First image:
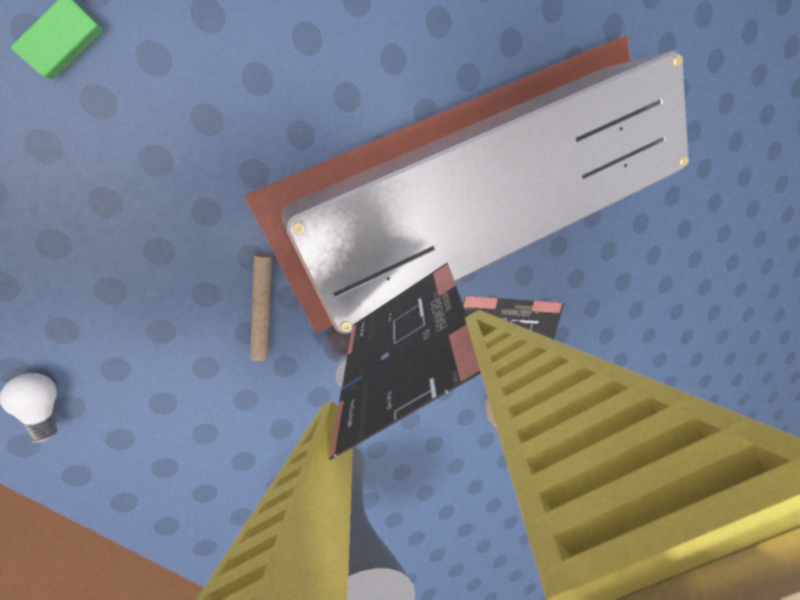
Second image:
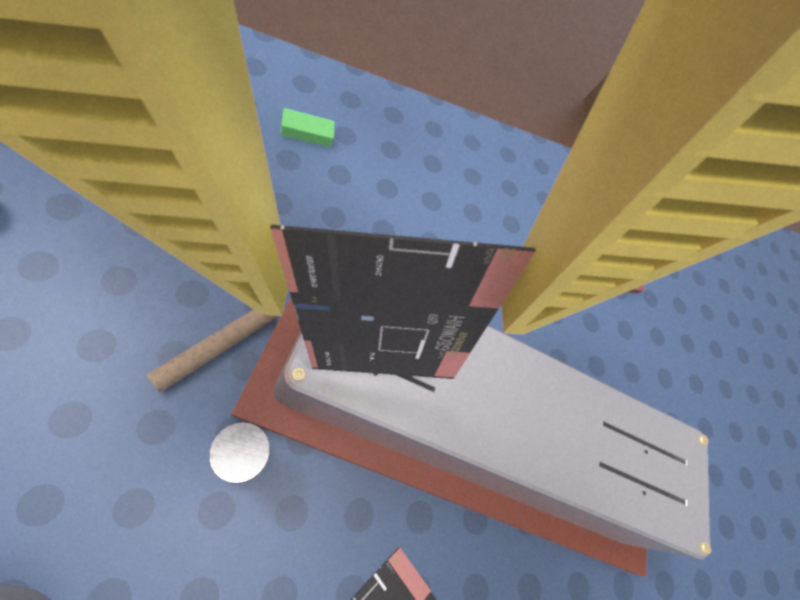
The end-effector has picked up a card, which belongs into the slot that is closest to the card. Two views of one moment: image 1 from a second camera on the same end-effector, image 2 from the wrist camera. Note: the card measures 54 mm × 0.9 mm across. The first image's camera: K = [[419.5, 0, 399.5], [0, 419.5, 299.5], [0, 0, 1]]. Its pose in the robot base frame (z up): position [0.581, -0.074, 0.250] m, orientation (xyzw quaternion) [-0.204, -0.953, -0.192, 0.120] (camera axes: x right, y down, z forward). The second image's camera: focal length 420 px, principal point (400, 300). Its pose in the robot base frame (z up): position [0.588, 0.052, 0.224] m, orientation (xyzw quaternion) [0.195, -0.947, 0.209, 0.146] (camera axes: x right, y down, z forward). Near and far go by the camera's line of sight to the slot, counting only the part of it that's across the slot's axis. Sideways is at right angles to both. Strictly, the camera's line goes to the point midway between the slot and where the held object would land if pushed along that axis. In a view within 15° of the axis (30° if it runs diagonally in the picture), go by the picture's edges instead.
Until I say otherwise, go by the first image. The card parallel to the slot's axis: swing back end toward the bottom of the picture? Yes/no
No

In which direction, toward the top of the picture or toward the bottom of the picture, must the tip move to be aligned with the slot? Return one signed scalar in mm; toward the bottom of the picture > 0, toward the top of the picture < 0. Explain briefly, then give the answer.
Tip at (399, 294), slot at (385, 271)
Gap along the axis ≈ 15.8 mm
Pushed straight in, it lands at (389, 285)
Its miss has a component of 14.2 px toward the bottom of the picture
Scale that way ≈ 1.93 px/mm
Offset = 14.2 / 1.93 = 7.4 mm
Final answer: -7.4

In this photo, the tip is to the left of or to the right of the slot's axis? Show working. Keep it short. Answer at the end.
Tip at (399, 294), slot at (385, 271)
Gap along the axis ≈ 15.8 mm
Pushed straight in, it lands at (389, 285)
Its miss has a component of 4.2 px to the right
Scale that way ≈ 1.94 px/mm
Offset = 4.2 / 1.94 = 2.2 mm
Final answer: Right

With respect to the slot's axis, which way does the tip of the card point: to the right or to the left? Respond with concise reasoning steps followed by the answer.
Tip at (399, 294)
50 mm back along its center line: (401, 350)
If it were straight, that would be at (441, 336)
The difference has a component of 37.9 px to the left
At about 2.63 px/mm, that's 37.9 / 2.63 = 14.4 mm
Its back end leans asin(14.4 / 50) = 17° that way, so its tip points to the right
Final answer: Right

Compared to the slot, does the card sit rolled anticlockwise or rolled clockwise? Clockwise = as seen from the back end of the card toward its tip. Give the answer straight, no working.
Anticlockwise

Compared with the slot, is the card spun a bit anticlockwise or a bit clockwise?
anticlockwise
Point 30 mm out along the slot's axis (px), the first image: (404, 288)
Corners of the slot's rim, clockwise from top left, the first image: (333, 293), (433, 246), (434, 250), (335, 297)
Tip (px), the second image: (383, 373)
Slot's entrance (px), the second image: (378, 364)
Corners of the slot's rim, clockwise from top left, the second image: (320, 335), (435, 387), (434, 392), (317, 339)
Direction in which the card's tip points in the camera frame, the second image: [-0.08, 0.47, 0.88]
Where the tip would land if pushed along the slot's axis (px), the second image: (371, 380)

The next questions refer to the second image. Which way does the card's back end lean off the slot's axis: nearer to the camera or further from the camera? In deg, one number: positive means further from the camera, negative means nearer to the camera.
-9

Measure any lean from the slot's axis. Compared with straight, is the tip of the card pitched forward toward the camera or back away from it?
The tip is pitched back away from the camera.
